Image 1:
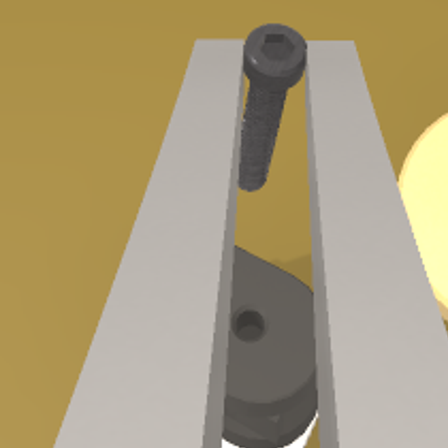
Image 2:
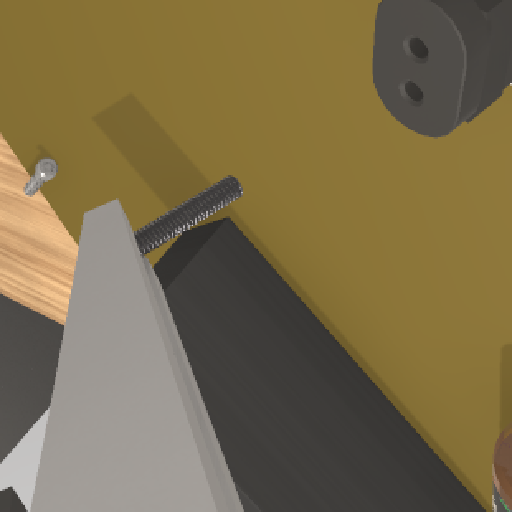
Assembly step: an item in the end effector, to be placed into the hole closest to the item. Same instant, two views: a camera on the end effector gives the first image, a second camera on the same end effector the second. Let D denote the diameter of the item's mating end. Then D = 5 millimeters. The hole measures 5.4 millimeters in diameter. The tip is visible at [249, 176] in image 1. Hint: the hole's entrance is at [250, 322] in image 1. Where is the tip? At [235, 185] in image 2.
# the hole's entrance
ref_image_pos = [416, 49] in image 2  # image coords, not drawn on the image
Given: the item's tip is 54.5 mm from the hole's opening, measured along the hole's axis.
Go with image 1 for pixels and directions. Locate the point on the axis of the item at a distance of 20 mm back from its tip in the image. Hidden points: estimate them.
[265, 102]
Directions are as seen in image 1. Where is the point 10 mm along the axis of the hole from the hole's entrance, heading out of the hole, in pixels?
[249, 300]
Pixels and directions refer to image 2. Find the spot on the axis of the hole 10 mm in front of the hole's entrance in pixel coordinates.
[385, 73]
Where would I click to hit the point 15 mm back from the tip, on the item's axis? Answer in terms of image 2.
[176, 221]
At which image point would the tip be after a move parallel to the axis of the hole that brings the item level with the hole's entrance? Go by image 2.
[418, 47]
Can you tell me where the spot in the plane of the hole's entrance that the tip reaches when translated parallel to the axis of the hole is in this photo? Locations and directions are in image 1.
[253, 327]
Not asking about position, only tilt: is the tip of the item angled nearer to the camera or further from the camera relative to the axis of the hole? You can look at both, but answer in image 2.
further
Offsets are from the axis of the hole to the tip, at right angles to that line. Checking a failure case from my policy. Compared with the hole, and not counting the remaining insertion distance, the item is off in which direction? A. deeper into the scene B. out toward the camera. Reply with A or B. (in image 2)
B
